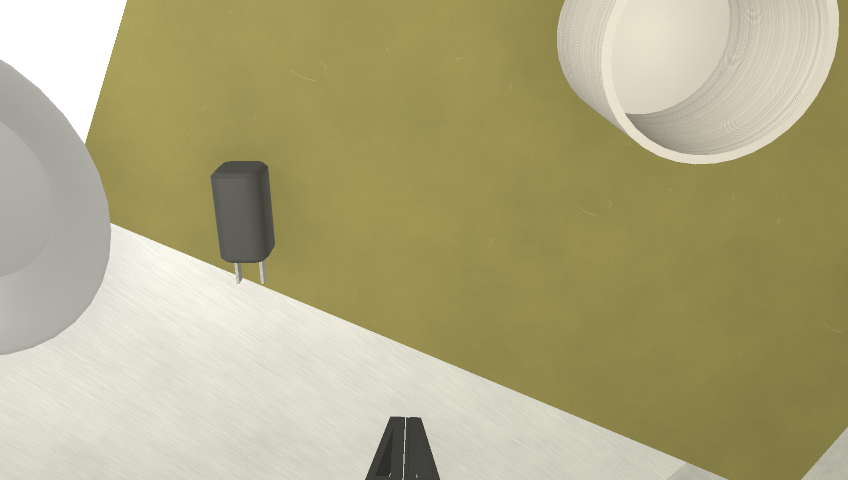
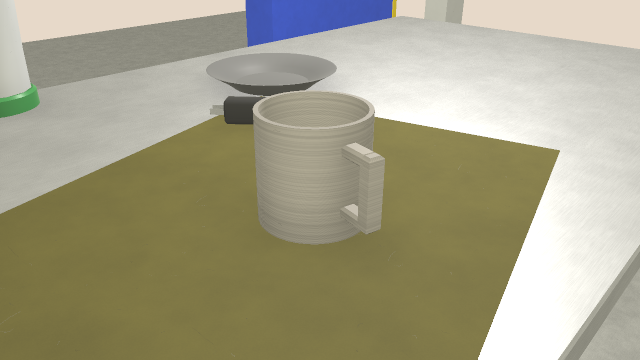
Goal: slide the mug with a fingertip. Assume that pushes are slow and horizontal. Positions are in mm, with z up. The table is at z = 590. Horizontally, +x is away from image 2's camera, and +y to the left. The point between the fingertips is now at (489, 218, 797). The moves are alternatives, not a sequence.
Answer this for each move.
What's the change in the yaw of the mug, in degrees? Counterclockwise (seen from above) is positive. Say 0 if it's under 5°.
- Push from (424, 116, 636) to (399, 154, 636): 22
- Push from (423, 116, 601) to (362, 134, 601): -38
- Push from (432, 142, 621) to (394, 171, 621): 30
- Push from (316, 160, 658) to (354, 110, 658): 32
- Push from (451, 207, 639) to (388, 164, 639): 0
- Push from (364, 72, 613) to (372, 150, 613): 0
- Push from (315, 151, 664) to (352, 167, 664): -18
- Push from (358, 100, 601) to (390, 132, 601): 25
